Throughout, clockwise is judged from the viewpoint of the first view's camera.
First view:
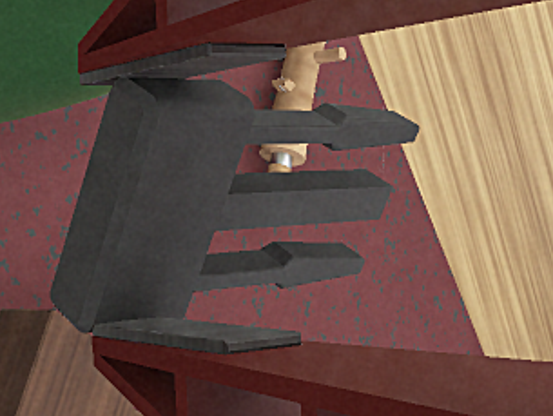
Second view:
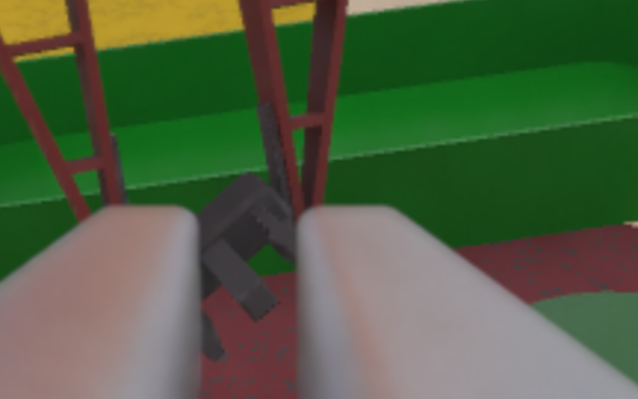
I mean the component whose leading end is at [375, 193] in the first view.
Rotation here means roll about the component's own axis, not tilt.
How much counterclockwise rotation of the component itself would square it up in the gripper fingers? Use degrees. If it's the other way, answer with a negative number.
30.2
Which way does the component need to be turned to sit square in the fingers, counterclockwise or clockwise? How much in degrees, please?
30.2 deg counterclockwise
